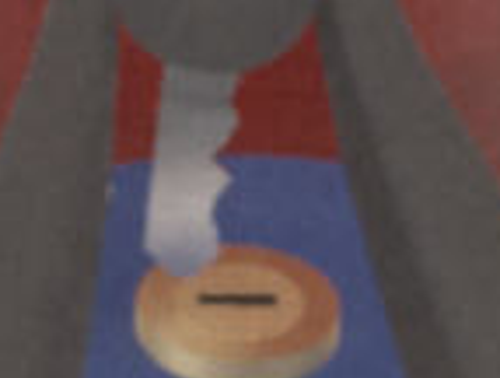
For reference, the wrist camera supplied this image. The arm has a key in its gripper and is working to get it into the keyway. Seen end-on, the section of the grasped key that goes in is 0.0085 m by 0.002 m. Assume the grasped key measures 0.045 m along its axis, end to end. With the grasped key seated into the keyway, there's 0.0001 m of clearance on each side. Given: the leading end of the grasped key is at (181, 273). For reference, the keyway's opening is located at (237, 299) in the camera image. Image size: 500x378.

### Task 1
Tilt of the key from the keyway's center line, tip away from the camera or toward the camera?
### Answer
Toward

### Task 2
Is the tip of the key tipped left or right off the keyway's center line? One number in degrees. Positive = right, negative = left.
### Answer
-5

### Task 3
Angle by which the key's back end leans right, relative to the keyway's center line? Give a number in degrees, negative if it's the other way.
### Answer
5

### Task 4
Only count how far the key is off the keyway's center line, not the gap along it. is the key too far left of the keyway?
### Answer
yes

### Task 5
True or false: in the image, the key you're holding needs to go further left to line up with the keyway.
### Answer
False

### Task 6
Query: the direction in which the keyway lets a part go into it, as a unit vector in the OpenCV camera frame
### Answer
[-0.01, 0.94, 0.34]

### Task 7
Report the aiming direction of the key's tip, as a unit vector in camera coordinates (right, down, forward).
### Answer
[-0.10, 0.98, 0.17]

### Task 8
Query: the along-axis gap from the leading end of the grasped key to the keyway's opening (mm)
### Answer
3.4 mm

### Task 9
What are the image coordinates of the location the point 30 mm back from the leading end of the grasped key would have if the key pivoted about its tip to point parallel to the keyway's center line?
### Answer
(186, 19)

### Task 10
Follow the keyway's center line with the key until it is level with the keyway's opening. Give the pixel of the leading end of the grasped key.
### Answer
(180, 299)
